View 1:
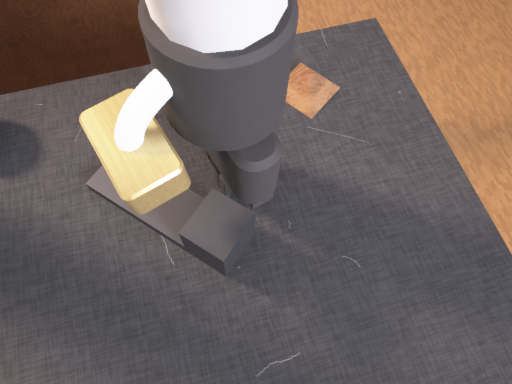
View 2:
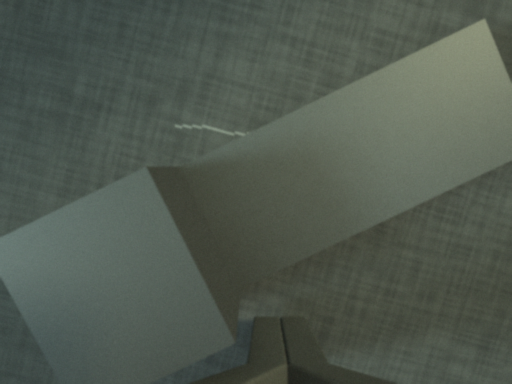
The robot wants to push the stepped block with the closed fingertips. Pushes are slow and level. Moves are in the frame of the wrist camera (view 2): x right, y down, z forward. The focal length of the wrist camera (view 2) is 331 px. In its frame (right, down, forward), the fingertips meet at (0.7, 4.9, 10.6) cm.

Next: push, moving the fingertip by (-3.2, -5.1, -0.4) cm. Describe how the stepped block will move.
It slides, and turns clockwise by about 40° (seen from above).
